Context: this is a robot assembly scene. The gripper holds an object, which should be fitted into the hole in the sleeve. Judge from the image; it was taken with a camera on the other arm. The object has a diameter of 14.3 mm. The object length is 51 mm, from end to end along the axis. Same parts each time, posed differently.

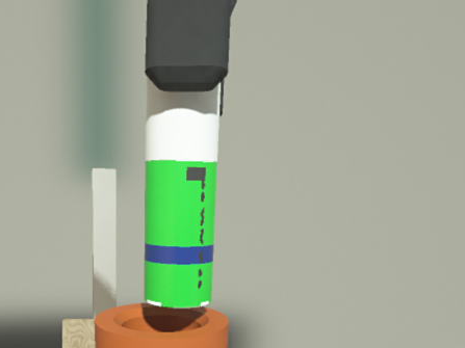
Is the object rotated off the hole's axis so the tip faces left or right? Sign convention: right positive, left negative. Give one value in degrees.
-1

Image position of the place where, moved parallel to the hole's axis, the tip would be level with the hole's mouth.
(177, 315)

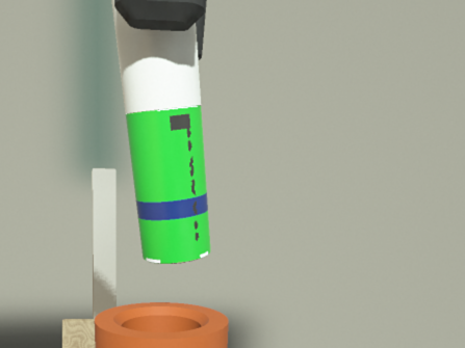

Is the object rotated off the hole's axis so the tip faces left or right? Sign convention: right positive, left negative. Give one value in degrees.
6

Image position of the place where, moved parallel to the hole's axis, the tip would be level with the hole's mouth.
(175, 314)

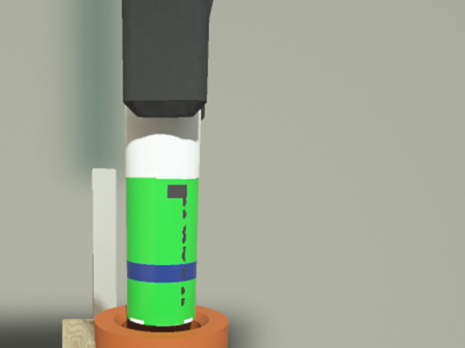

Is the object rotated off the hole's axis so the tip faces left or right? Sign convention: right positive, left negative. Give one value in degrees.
0

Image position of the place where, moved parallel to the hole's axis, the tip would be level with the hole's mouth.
(161, 318)

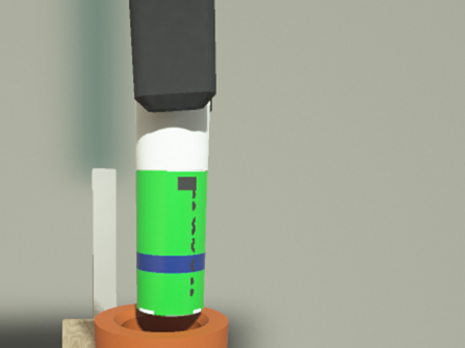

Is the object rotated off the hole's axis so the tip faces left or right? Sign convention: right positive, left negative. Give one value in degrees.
0

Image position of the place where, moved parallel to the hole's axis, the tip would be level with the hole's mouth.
(170, 315)

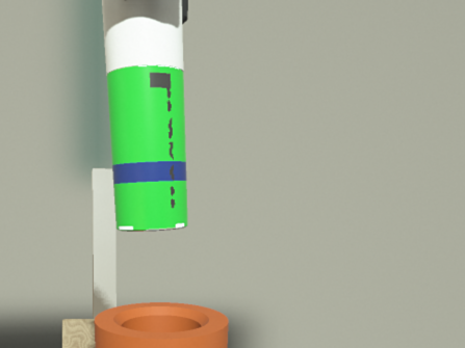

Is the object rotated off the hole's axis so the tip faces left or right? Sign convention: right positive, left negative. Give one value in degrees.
3

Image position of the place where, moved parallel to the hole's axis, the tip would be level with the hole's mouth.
(151, 318)

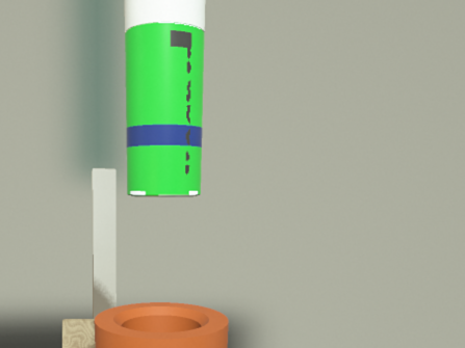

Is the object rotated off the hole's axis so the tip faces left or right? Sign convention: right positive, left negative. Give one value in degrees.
0

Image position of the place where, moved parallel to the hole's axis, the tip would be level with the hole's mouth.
(162, 319)

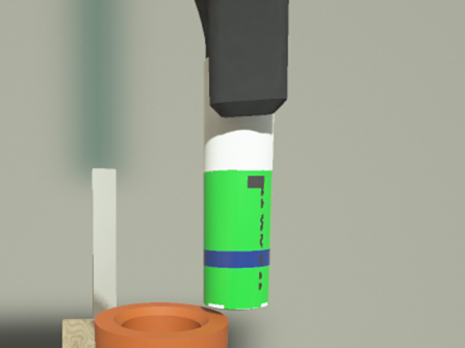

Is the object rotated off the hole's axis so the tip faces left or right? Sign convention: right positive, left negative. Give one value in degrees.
2

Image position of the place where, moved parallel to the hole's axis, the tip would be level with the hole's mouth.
(235, 310)

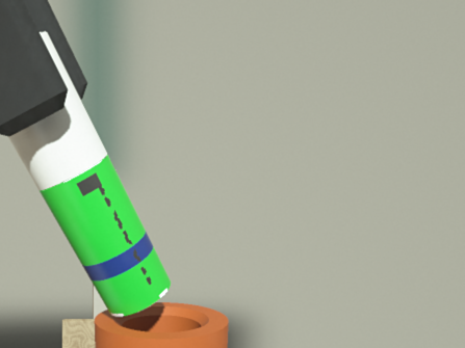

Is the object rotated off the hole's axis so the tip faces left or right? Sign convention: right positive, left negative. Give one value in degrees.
26

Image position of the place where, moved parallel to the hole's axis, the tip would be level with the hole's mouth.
(140, 317)
